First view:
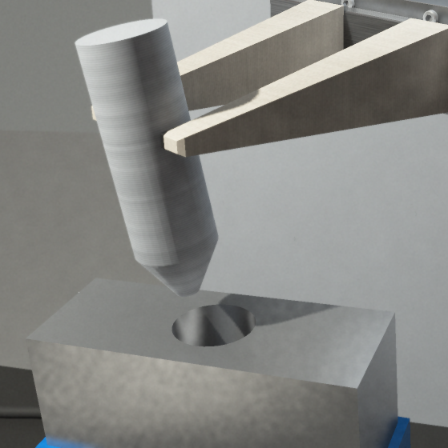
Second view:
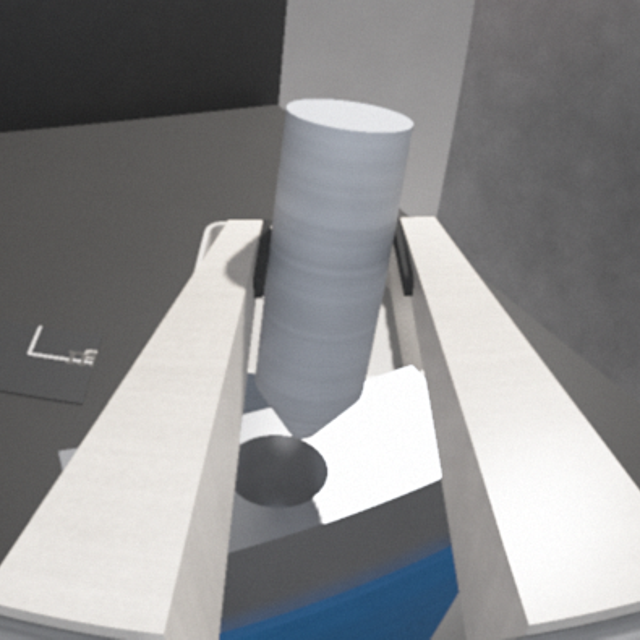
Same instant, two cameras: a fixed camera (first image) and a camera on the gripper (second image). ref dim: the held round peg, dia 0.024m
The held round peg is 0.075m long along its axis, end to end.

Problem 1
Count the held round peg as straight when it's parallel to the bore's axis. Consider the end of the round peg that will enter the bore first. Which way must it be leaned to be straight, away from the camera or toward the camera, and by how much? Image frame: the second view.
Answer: Away from the camera, 5°
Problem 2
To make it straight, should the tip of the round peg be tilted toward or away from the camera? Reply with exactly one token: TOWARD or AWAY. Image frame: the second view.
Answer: AWAY
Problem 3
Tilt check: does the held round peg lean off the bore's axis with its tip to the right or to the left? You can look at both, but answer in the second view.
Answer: Left
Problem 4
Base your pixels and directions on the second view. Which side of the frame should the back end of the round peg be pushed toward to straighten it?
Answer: Left
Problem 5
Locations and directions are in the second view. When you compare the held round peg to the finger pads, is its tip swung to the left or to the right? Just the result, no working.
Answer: Left
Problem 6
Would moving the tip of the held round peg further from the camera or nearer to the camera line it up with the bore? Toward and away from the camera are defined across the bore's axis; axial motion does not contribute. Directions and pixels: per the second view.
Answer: Nearer
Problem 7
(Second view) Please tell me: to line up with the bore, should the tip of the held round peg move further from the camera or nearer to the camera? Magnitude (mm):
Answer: 4 mm nearer
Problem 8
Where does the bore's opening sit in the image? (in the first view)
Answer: [213, 324]
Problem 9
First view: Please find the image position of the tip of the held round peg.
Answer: [188, 290]
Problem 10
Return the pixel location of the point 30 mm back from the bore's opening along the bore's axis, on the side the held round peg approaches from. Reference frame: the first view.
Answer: [202, 229]
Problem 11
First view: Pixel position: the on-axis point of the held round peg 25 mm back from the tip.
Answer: [167, 211]
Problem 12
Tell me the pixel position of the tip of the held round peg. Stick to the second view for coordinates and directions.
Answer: [301, 429]
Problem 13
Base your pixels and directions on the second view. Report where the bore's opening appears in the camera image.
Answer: [277, 469]
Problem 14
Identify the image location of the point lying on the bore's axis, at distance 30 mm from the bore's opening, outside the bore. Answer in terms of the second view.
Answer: [279, 377]
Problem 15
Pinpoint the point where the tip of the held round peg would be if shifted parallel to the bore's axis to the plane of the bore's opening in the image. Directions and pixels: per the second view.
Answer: [300, 459]
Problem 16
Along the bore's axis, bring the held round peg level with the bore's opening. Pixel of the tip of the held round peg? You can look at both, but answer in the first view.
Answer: [192, 323]
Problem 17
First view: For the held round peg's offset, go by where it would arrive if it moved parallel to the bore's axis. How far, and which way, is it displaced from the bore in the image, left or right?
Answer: 6 mm left
